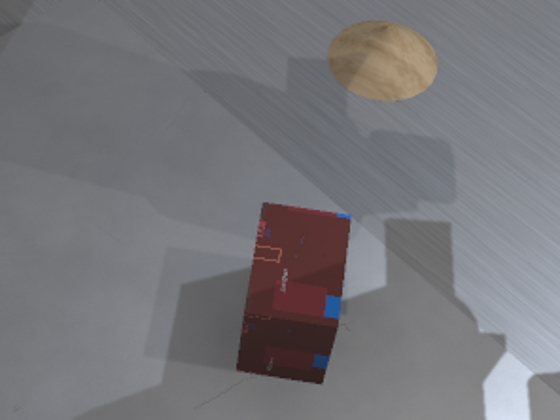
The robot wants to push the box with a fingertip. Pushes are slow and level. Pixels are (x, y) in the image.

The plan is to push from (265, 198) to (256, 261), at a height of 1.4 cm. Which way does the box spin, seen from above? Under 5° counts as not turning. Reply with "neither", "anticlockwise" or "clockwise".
anticlockwise
